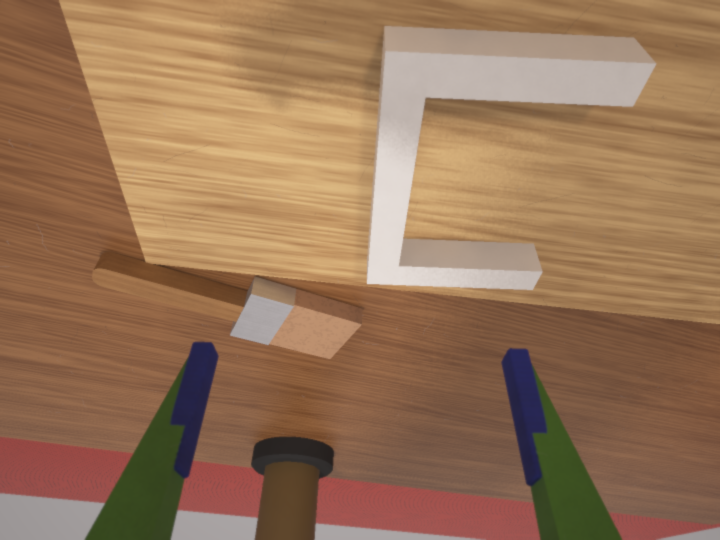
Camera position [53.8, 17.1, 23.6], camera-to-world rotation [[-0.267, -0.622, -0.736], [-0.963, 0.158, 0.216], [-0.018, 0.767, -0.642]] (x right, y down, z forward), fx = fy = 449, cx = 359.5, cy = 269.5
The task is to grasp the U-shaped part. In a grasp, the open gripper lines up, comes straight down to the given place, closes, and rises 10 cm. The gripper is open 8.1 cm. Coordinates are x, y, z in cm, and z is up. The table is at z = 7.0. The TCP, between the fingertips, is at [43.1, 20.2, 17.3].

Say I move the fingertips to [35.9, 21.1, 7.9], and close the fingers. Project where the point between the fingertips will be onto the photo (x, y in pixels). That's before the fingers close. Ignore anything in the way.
[381, 264]

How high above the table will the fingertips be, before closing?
0.9 cm

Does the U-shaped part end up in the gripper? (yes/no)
no

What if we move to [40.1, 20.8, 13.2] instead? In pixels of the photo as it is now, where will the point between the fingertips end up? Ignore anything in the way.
[367, 296]

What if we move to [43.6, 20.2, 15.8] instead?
[356, 299]

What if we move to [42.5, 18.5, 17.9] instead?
[423, 374]

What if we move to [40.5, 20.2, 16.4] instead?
[381, 367]

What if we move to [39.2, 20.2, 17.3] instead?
[389, 405]

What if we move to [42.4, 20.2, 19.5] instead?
[365, 437]

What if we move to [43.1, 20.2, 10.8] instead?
[363, 198]

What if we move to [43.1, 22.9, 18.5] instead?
[263, 401]
